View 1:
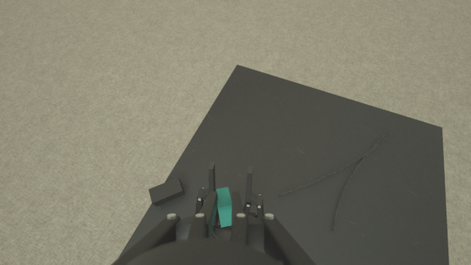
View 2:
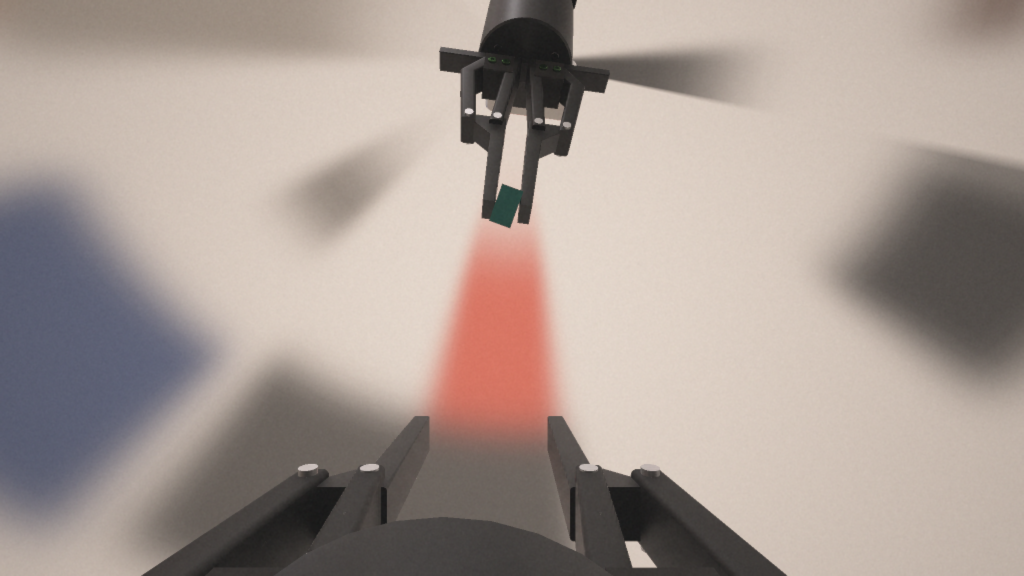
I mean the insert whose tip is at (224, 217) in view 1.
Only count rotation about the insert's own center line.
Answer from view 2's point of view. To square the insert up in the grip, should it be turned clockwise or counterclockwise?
Counterclockwise
